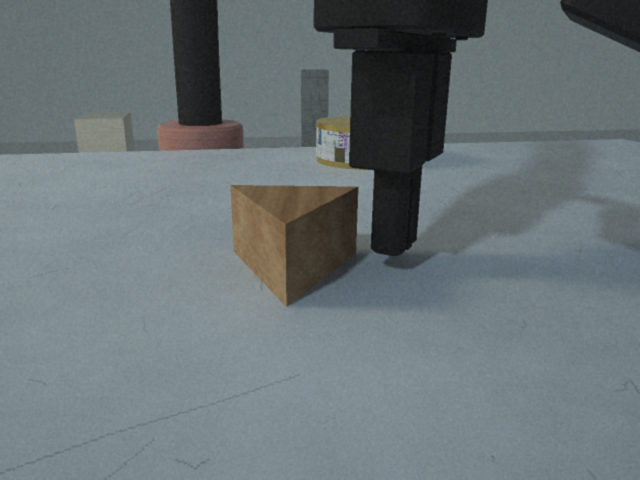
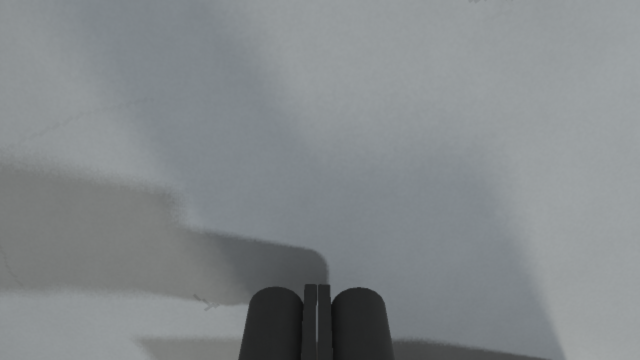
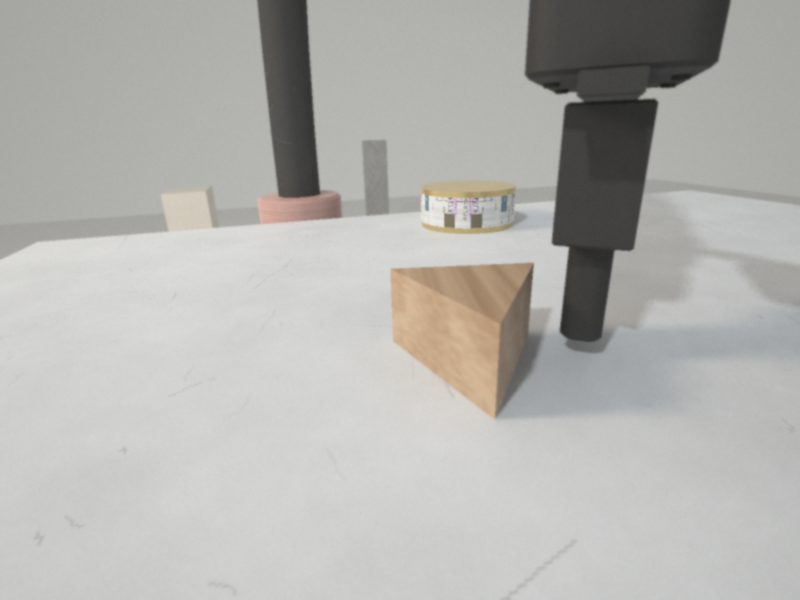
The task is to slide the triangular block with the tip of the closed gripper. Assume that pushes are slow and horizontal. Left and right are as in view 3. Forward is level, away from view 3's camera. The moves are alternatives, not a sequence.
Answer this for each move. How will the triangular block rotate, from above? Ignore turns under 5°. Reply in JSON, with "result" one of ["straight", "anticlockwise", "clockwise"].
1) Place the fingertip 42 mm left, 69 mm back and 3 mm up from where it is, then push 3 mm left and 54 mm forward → {"result": "straight"}
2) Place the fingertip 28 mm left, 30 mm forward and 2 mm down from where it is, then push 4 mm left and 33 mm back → {"result": "clockwise"}
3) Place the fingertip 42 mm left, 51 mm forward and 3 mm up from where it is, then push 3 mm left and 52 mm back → {"result": "straight"}
